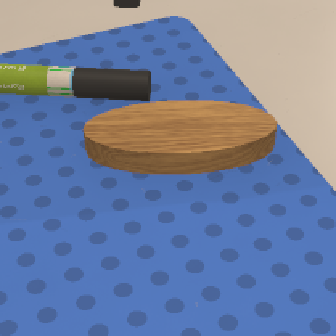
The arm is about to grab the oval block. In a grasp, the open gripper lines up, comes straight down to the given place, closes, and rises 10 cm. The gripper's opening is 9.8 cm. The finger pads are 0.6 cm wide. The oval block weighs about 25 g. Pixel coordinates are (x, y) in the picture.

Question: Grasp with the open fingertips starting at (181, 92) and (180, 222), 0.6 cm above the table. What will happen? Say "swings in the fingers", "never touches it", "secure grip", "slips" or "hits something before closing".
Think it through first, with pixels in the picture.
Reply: Way in: clear.
The fingers overlap it by 0.8 cm from their tips.
Width at the pads: 4.2 cm
Once gripped, the pads press on it head-on.
Weight: about 25 g
Center of mass: (180, 136), 0.1 cm horizontally from the middle of where it's gripped
The pads can hold that.
Answer: secure grip
